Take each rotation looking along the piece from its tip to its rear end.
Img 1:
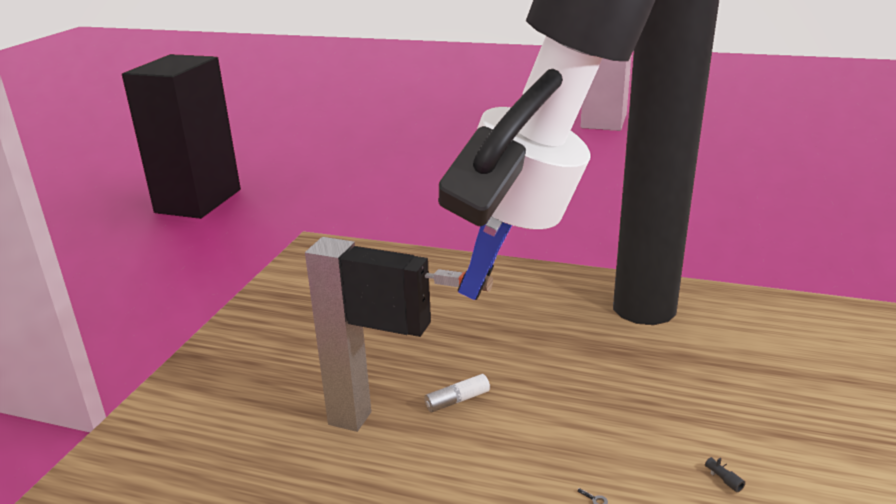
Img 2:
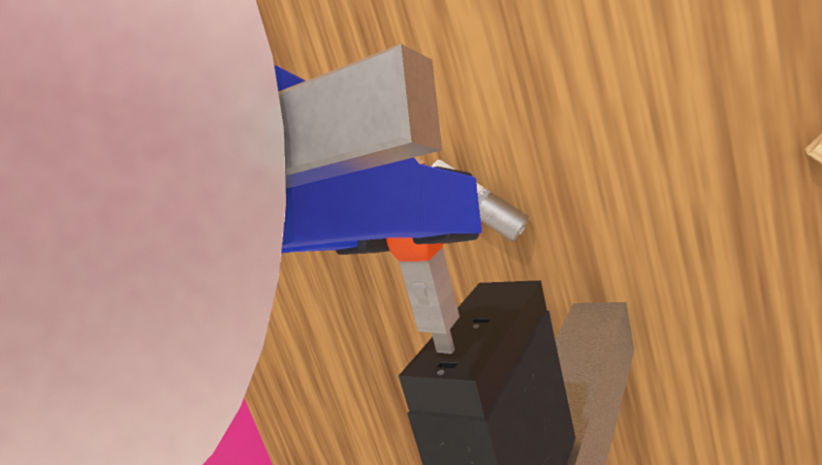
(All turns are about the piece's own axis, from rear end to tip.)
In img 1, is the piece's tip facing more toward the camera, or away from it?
away
